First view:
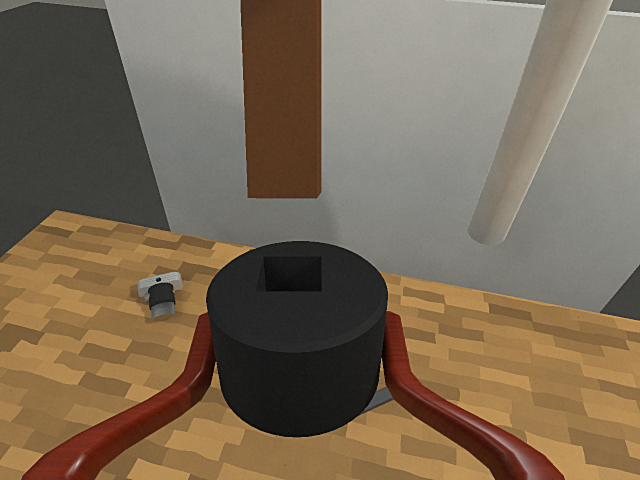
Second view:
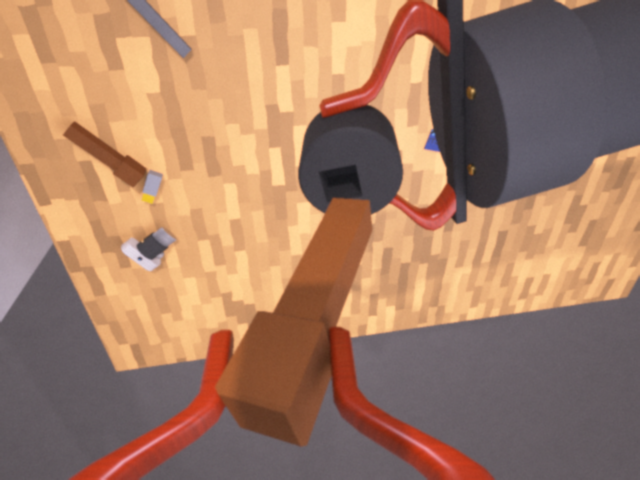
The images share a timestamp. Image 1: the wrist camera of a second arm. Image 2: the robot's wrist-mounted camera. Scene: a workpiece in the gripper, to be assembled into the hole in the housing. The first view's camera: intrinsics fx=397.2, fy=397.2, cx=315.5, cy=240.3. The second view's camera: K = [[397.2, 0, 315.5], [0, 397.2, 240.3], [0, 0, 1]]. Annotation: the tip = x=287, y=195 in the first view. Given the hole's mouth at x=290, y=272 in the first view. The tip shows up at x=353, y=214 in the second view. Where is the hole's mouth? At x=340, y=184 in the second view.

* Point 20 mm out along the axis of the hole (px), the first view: x=287, y=197
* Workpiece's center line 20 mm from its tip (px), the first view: x=285, y=93
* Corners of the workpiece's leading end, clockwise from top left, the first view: x=247, y=198, x=262, y=191, x=321, y=192, x=316, y=198
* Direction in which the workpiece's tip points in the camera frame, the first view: [0.00, 0.98, 0.21]
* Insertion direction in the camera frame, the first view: [0.00, 0.87, 0.49]
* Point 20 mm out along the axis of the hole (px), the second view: x=340, y=212
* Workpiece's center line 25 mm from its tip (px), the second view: x=331, y=262
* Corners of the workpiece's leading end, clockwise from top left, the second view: x=333, y=198, x=369, y=200, x=372, y=230, x=338, y=226
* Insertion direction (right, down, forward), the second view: [0.05, -0.64, 0.77]
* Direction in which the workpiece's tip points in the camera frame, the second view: [0.34, -0.66, 0.68]
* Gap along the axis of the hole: 22 mm
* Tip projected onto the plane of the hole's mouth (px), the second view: x=351, y=181
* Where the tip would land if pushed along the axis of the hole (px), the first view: x=290, y=283
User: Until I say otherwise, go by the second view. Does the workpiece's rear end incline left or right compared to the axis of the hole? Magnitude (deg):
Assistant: 17 degrees left
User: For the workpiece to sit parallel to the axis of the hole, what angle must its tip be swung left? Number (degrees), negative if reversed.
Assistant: 17
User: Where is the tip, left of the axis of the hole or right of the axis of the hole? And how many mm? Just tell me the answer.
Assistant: 4 mm right
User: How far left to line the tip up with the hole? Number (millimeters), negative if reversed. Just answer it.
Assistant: 4
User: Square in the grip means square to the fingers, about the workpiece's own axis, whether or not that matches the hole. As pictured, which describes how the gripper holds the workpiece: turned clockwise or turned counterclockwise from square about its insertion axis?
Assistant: It's held turned counterclockwise from square.
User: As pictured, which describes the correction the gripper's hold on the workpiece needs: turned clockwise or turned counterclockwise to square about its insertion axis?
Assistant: It needs to be turned clockwise.
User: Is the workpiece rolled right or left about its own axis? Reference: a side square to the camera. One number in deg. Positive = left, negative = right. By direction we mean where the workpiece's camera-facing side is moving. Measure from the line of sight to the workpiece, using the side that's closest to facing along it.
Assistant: 25
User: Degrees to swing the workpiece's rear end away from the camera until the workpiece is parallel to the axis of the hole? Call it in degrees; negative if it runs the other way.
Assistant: -3
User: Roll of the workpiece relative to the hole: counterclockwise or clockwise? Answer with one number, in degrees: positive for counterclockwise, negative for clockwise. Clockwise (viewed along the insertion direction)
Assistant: -4
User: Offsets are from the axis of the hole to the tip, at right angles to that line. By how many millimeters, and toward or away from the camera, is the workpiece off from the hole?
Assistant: 1 mm toward the camera.
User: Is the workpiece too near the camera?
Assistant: Yes
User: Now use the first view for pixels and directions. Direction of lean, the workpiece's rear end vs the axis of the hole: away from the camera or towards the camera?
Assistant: Away
